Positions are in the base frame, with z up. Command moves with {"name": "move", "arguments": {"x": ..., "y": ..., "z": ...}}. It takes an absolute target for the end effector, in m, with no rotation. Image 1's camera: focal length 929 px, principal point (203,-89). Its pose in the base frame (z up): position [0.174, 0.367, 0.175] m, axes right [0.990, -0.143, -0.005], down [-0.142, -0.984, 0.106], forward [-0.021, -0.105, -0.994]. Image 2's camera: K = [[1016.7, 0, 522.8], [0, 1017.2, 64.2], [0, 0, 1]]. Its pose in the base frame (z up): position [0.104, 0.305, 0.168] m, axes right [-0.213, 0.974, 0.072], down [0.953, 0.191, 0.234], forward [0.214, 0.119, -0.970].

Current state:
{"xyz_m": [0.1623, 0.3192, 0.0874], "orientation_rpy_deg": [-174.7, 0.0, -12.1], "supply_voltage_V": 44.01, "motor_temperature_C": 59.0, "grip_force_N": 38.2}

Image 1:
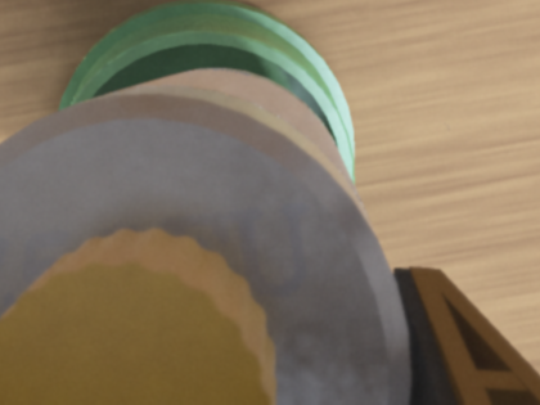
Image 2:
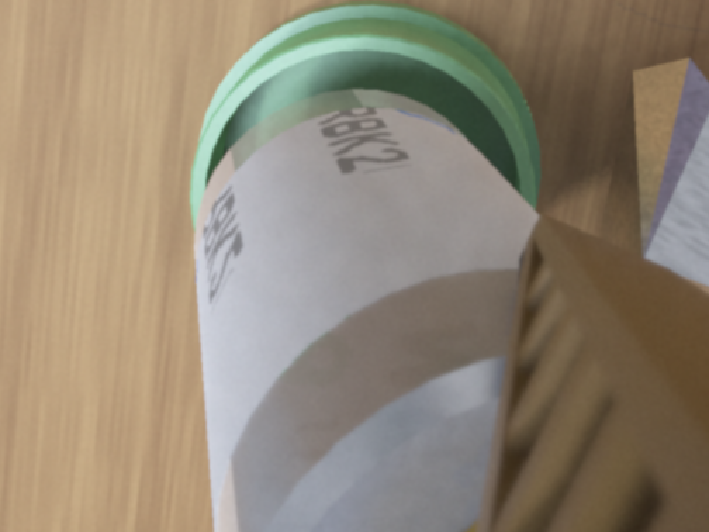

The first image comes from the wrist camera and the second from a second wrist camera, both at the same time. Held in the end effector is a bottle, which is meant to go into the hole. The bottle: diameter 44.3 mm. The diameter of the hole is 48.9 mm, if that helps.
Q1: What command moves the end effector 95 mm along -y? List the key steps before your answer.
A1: Now at [0.1623, 0.3192, 0.0874]
Move by [0.0000, -0.0950, 0.0000]
x: 0.1623 + 0.0000 = 0.1623
y: 0.3192 - 0.0950 = 0.2242
z: 0.0874 + 0.0000 = 0.0874
Final answer: {"name": "move", "arguments": {"x": 0.1623, "y": 0.2242, "z": 0.0874}}
